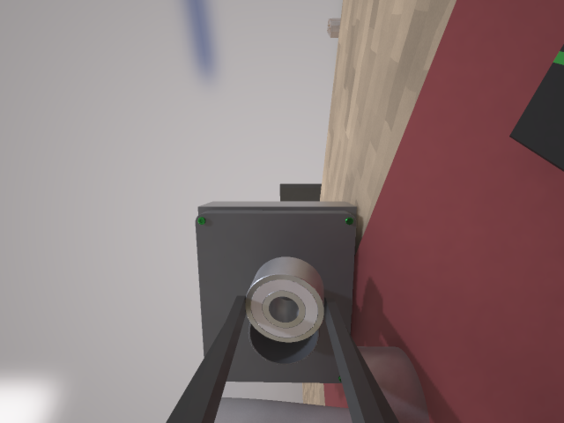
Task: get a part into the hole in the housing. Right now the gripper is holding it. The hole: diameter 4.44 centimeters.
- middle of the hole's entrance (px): (283, 333)
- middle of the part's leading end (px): (288, 289)
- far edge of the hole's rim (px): (283, 363)
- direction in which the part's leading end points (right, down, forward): [0.14, -0.30, 0.94]
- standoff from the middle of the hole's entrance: 4 mm

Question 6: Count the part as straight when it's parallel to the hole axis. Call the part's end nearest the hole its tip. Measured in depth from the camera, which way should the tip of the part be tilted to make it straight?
Away from the camera

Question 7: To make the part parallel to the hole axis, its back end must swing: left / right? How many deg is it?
7 degrees right

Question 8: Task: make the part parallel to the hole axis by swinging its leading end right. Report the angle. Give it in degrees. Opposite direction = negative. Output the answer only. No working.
-7

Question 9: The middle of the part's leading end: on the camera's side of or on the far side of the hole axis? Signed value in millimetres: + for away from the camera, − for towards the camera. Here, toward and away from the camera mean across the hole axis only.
-33

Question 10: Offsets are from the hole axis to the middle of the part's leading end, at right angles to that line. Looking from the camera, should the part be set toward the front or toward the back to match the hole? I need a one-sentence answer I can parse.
It should be set toward the back.
